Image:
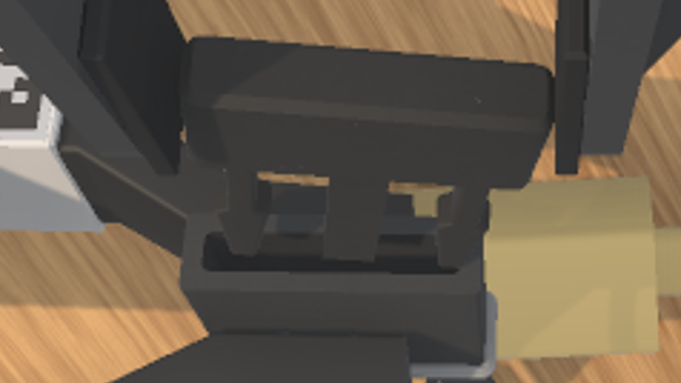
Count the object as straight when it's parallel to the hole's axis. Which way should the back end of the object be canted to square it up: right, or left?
It should be canted left.
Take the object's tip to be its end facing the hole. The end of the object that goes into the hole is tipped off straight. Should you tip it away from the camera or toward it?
toward
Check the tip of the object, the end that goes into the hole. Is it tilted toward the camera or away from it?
Away from it
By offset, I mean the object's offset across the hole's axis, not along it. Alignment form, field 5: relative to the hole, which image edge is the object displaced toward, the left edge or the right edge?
Right edge
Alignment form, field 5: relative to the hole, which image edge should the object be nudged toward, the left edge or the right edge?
Left edge
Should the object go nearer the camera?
No
